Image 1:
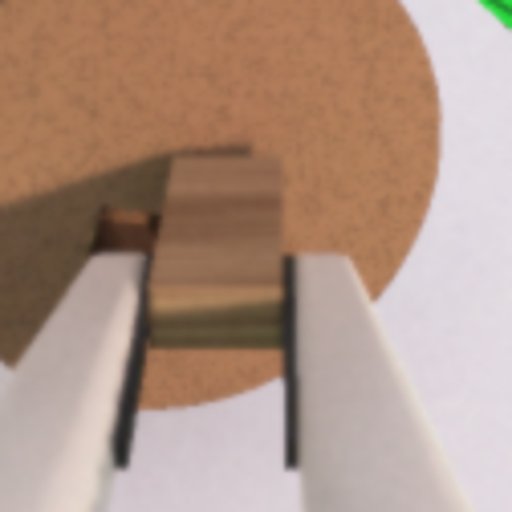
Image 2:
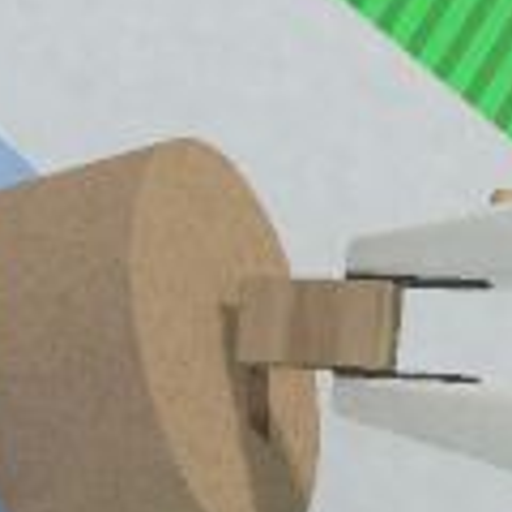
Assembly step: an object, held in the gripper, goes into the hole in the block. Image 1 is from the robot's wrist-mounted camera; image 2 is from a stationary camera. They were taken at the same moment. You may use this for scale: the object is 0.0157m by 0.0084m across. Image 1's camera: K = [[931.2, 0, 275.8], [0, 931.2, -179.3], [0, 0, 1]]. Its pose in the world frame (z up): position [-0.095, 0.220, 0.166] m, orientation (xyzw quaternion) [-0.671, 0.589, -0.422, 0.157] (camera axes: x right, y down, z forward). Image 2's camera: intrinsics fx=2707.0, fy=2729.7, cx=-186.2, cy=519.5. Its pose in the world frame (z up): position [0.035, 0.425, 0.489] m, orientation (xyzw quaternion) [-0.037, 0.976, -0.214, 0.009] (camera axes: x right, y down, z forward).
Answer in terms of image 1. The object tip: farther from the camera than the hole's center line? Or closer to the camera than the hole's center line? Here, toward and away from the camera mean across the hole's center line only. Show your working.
Image 1: leading end at (228, 180), hole at (148, 245)
Image 2: leading end at (245, 321), hole at (260, 393)
Let g be the gap along the axis, d the offset away from image 1's camera, and s the offset to the right in image 1
s ≈ 13.8 mm
In image 1 it looks -5.3 mm out along the axis: 0.55 g + 0.83 d - 0.07 s = -5.3
In image 2 it looks 0.2 mm out along the axis: 0.92 g + 0.39 d - 0.01 s = 0.2
Solving: g = 3.6 mm, d = -7.6 mm
Final answer: Closer
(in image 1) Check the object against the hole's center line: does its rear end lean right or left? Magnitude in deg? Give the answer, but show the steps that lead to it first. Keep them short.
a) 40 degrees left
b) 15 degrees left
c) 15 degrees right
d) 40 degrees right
Leading end at (228, 180)
20 mm back along its center line: (220, 270)
If it were straight, that would be at (260, 261)
The difference has a component of 41.3 px left
At about 8.05 px/mm, that's 41.3 / 8.05 = 5.1 mm
Its rear end leans asin(5.1 / 20) = 15° that way, so its leading end points right
Final answer: b
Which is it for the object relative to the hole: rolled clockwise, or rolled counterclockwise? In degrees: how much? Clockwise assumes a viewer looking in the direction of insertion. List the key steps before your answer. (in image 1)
Across its leading end, its midline runs from (178, 180) to (278, 180)
Matched to the hole, that would run from (180, 166) to (275, 194)
So it's rolled about 18° counterclockwise
Final answer: Counterclockwise, 18 degrees
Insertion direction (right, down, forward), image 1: [-0.25, -0.15, 0.96]
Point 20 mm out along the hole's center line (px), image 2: (358, 371)
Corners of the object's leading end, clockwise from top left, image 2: (242, 278), (257, 285), (249, 363), (233, 357)
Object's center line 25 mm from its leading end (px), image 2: (373, 326)
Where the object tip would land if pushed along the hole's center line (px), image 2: (229, 325)
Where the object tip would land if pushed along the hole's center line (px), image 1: (223, 168)
